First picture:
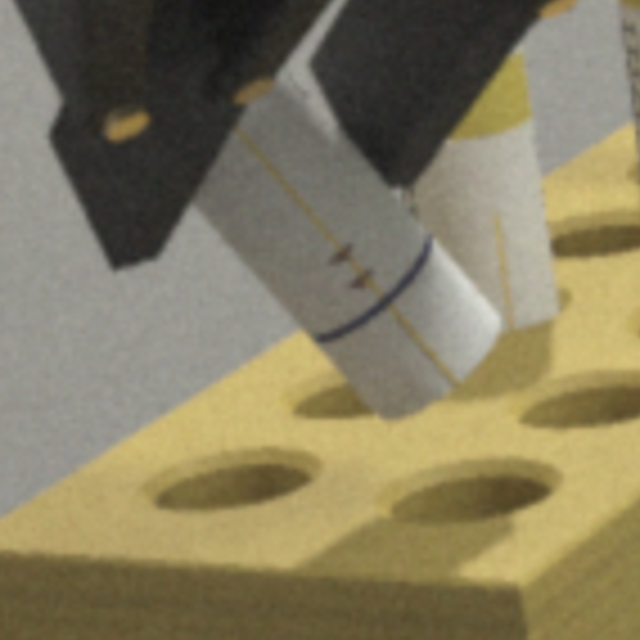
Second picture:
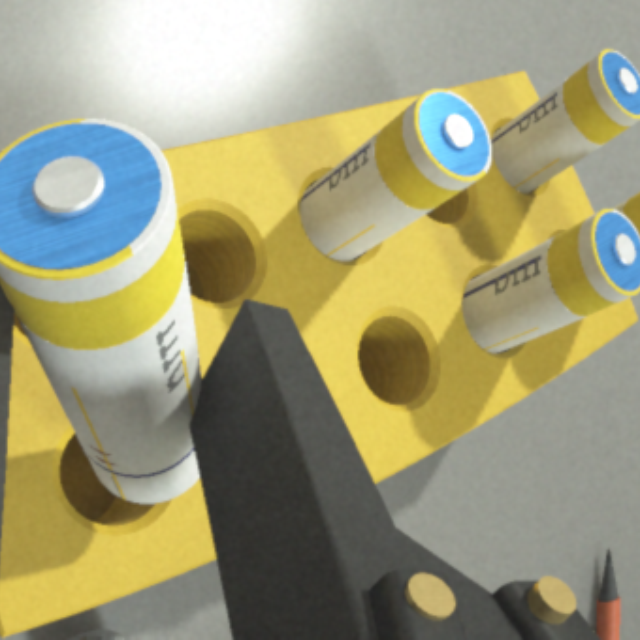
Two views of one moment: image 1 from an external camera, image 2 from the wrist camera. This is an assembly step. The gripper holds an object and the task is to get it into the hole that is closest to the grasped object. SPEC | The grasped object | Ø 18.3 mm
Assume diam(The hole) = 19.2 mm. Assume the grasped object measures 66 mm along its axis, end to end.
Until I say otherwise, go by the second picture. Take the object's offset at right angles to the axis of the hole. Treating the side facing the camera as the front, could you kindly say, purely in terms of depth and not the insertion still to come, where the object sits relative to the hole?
Behind it
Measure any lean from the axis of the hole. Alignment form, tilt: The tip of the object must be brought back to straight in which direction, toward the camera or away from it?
The tip must be brought back 23° toward the camera.
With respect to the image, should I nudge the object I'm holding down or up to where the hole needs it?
down
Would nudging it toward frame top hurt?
Yes
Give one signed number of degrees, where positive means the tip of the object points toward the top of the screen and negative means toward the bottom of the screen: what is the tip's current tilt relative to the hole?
-21
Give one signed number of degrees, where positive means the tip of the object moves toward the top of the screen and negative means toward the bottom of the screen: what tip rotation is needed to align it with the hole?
21
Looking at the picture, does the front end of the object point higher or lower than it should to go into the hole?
lower
